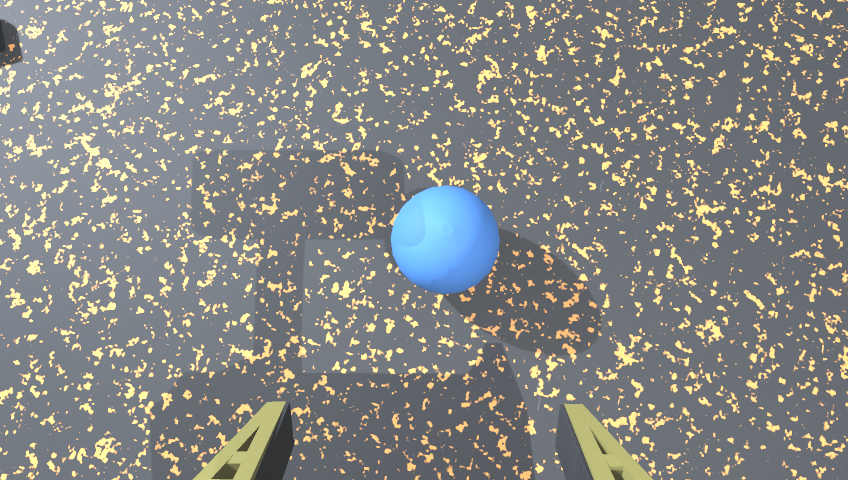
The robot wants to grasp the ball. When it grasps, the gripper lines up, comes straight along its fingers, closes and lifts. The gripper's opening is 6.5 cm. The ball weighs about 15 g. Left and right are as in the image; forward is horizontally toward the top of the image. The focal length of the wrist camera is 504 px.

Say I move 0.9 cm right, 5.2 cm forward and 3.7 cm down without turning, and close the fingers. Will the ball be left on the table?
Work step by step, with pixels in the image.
Open fingertips: [353, 239] and [547, 240]
Their height above the table: 1.8 cm
Way in: clear.
The fingers overlap it by 1.8 cm from their tips.
Width at the pads: 3.5 cm
Once gripped, the pads press on it head-on.
Weight: about 15 g
Center of mass: [445, 239]
The pads can hold that.
Answer: No.

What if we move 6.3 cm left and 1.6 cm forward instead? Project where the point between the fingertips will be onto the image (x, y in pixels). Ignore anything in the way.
[171, 358]

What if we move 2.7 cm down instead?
[424, 407]

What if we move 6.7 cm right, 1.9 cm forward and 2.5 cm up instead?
[754, 346]
